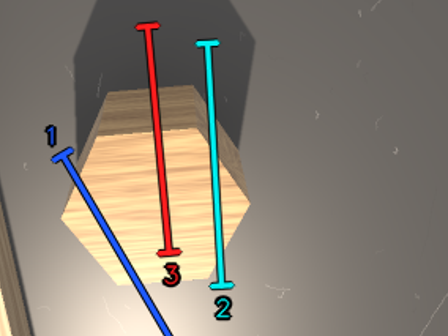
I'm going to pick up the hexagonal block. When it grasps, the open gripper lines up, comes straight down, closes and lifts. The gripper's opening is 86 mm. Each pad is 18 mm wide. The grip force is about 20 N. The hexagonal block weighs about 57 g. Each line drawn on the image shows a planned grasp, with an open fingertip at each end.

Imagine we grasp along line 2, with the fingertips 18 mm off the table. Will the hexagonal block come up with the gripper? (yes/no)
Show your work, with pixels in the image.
Open fingertips: (207, 43) and (221, 285)
Way in: clear.
The fingers overlap it by 26 mm from their tips.
Width at the pads: 49 mm
Once gripped, the pads press on it head-on.
Weight: about 57 g
Center of mass: (156, 182), 20 mm horizontally from the middle of where it's gripped
The pads can hold that.
Answer: yes
